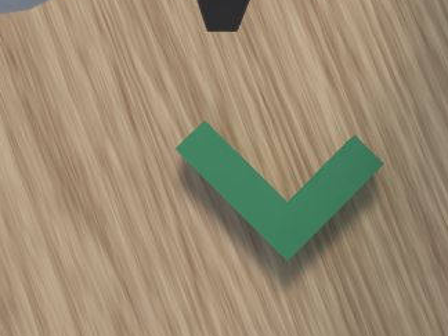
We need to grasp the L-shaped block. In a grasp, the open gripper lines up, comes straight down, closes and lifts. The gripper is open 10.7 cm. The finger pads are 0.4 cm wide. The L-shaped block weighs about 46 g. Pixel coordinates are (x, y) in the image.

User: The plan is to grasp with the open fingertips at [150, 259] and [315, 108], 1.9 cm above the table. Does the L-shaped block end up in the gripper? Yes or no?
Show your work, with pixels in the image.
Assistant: Way in: clear.
The fingers overlap it by 0.3 cm from their tips.
Width at the pads: 1.9 cm
Once gripped, the pads press on it head-on.
Weight: about 46 g
Center of mass: [279, 188], 2.1 cm horizontally from the middle of where it's gripped
The pads can hold that.
Answer: Yes
